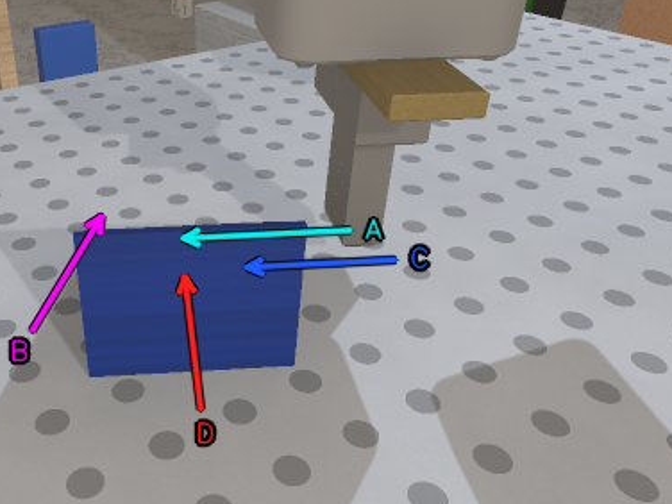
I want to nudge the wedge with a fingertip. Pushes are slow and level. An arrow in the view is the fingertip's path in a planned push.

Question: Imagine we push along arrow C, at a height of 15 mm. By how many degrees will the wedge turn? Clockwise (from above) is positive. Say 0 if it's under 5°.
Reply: 0
